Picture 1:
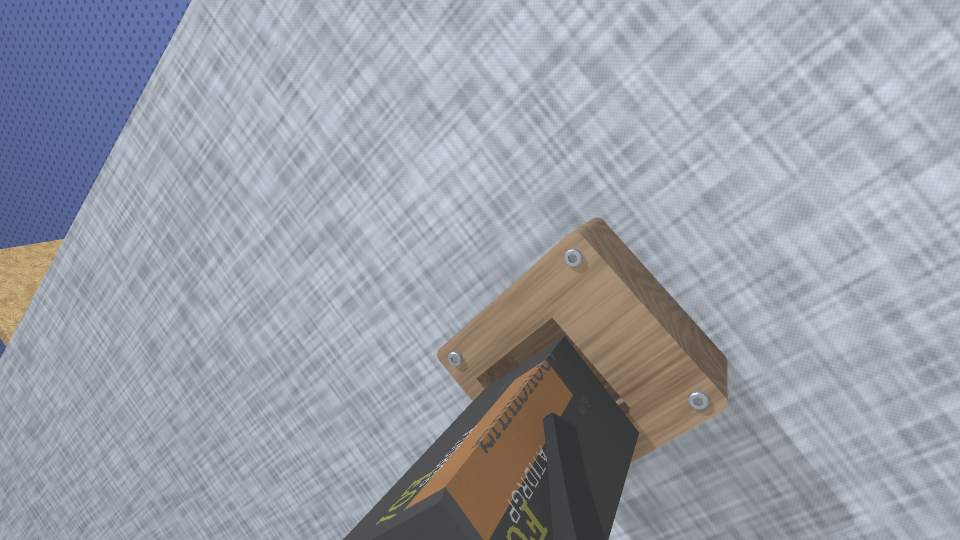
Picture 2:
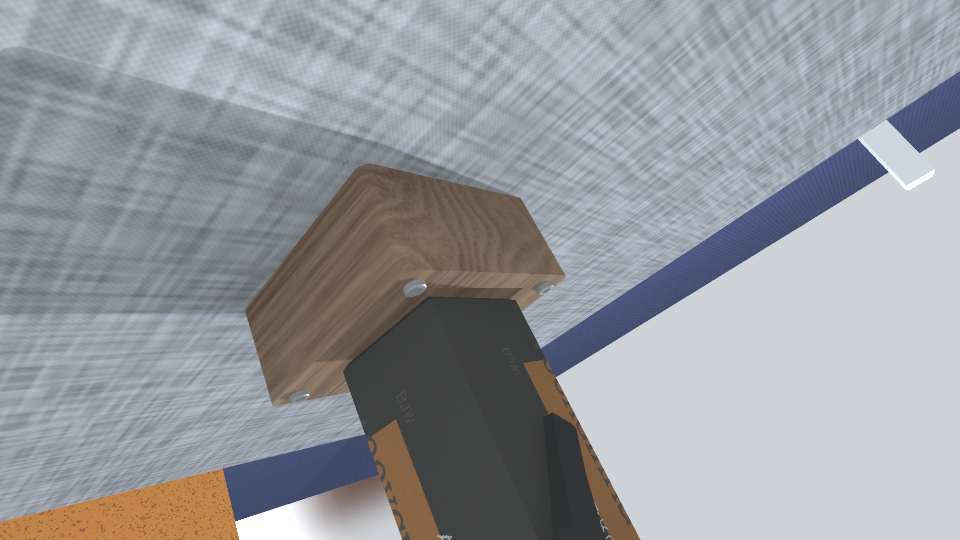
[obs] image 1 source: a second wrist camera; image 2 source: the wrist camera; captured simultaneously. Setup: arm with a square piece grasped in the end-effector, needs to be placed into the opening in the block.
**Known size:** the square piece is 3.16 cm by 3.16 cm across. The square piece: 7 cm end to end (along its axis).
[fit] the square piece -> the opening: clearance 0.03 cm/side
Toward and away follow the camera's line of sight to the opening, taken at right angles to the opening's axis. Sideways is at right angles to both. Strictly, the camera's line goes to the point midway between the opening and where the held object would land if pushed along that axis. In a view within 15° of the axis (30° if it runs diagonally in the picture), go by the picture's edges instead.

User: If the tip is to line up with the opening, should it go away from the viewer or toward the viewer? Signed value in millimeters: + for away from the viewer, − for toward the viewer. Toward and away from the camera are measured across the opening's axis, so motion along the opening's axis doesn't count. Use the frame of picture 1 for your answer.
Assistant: -1.4

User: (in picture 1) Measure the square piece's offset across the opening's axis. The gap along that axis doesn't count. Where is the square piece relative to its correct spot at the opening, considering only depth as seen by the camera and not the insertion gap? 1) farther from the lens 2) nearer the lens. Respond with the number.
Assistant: 1

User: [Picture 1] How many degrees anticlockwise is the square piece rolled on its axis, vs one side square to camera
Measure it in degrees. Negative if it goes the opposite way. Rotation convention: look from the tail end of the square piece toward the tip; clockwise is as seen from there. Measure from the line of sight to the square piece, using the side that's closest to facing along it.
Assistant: -23.5

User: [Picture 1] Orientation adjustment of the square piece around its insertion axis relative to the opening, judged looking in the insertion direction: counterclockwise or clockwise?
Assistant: counterclockwise

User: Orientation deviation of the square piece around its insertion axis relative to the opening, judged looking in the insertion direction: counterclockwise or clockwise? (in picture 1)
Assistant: clockwise

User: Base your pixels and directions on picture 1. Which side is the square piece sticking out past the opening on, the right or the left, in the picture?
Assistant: right

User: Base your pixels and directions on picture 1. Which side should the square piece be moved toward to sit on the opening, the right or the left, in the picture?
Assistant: left

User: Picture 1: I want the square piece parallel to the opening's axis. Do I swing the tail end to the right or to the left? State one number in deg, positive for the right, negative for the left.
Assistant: 0.0

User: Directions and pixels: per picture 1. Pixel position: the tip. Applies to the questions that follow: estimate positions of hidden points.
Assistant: (557, 408)

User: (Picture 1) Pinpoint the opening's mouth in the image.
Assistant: (549, 393)

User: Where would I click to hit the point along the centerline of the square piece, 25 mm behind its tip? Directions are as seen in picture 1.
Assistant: (528, 456)

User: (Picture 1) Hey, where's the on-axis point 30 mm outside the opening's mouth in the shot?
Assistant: (511, 449)

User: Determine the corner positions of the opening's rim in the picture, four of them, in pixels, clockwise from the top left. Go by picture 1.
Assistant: (476, 378), (552, 317), (632, 410), (546, 463)

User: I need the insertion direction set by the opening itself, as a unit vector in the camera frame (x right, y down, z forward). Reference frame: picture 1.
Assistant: [0.41, -0.23, 0.88]

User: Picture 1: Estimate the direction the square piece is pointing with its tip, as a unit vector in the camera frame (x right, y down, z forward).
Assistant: [0.41, -0.23, 0.88]

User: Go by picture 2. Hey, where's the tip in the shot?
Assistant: (430, 330)

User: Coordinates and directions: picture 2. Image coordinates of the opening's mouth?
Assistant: (441, 323)

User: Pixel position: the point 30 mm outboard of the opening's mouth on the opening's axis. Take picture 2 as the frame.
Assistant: (492, 438)

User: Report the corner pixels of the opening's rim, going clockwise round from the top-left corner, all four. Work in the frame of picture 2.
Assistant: (353, 360), (433, 288), (523, 288), (446, 349)

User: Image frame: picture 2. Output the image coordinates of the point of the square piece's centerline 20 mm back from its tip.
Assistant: (464, 407)

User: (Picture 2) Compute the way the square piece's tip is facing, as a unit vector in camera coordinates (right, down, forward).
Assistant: [-0.42, -0.83, 0.38]

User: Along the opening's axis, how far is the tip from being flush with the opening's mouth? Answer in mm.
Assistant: 1.6 mm

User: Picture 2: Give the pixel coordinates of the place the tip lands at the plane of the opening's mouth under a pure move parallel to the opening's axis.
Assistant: (428, 324)

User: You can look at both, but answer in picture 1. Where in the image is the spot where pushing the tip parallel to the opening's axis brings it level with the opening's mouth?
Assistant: (559, 405)
